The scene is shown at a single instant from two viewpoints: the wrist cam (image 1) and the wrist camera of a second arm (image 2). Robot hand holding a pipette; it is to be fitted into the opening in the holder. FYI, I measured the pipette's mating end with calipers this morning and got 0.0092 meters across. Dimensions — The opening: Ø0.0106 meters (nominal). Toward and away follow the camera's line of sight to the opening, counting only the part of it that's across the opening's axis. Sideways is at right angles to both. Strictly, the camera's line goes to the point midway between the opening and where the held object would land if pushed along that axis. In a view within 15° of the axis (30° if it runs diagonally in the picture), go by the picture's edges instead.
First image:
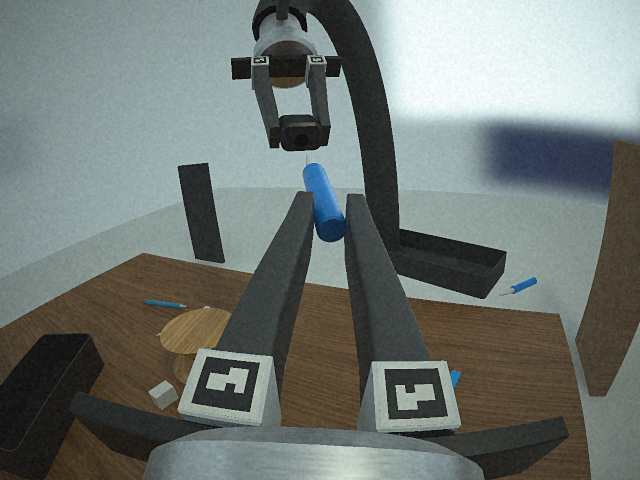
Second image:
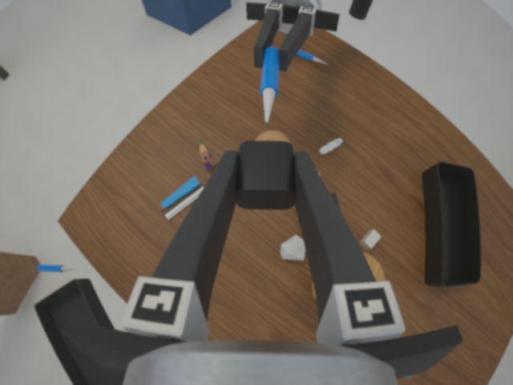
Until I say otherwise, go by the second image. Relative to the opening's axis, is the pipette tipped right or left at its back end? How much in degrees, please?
Right, 3°
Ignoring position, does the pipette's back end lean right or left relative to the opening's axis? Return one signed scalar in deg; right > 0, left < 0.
3
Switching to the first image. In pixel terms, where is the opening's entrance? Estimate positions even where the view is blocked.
(301, 140)
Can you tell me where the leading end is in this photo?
(307, 154)
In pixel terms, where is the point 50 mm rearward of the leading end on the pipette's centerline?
(317, 185)
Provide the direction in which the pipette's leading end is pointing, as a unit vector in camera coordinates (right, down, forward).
[-0.14, -0.56, 0.81]
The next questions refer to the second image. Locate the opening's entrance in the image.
(266, 152)
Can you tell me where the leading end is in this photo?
(266, 122)
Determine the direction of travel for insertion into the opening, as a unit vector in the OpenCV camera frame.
[-0.03, 0.87, -0.49]
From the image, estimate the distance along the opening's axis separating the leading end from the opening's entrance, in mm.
27.5 mm
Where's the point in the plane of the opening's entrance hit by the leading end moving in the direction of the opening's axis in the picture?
(266, 154)
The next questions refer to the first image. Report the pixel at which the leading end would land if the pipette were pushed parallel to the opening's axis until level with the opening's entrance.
(301, 143)
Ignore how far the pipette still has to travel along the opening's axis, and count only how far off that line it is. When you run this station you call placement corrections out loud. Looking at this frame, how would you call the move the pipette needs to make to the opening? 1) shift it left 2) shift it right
2
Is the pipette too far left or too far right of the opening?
left
